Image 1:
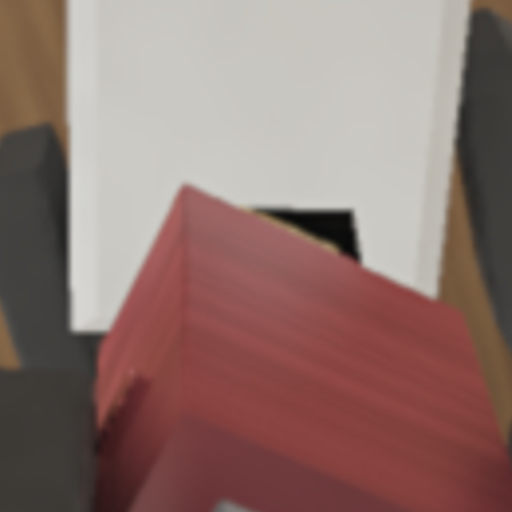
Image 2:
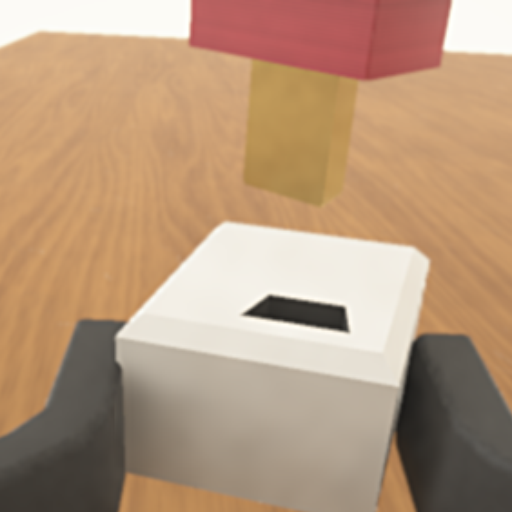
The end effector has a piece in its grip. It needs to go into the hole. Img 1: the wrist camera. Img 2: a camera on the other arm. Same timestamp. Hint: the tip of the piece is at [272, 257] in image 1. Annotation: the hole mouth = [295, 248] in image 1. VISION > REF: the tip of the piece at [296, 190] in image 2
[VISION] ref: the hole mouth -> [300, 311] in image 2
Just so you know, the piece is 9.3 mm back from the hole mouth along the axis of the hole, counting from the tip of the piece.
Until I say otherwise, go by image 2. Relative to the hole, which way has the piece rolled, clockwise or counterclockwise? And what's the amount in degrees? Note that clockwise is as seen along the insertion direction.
clockwise, 24.4°
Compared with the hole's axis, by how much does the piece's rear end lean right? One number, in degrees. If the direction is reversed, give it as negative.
1.2
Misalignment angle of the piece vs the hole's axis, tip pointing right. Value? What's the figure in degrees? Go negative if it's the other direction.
-1.2
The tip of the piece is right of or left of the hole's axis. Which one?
left
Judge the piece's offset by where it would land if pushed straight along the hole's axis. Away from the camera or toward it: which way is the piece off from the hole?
away
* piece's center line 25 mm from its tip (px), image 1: [295, 465]
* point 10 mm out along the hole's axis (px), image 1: [301, 313]
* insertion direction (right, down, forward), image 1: [0.02, -0.56, 0.82]
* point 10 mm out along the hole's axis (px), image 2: [312, 196]
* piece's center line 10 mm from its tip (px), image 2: [311, 60]
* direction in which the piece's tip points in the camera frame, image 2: [-0.05, 0.83, 0.56]
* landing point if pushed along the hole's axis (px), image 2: [287, 294]
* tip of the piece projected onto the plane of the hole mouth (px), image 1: [268, 199]
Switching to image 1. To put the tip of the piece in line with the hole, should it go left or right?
right
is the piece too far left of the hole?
yes
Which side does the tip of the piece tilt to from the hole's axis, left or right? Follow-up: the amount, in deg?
left, 1.2°
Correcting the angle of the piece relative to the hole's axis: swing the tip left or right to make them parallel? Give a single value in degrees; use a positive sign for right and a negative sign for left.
1.2
